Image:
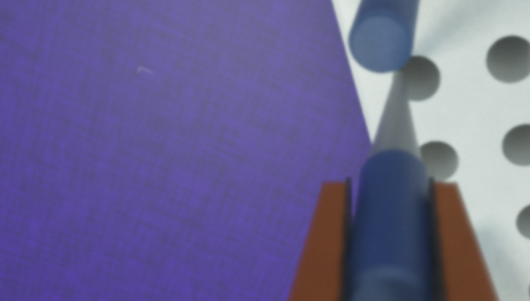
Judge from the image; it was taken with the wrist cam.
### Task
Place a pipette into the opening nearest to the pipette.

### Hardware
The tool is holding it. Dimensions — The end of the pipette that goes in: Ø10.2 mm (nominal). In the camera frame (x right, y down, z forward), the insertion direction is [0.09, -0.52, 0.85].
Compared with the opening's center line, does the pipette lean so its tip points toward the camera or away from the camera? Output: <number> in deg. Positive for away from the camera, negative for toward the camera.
1

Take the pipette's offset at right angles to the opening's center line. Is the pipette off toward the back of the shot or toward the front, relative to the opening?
Toward the front

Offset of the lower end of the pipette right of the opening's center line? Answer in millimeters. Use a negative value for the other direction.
-4.0

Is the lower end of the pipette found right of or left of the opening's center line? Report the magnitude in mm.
Left, 4.0 mm

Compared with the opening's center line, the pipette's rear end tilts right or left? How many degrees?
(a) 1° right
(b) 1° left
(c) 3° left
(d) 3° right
d

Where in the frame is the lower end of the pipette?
(398, 74)

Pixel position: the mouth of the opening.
(416, 78)

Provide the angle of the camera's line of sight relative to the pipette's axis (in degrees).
20°

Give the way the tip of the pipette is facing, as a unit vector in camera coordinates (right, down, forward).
[0.04, -0.51, 0.86]

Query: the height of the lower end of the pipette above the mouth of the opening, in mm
2.3 mm

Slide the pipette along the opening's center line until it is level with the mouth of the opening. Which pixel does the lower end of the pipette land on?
(399, 71)

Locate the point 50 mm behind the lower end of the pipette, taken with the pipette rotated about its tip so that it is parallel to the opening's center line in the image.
(378, 187)
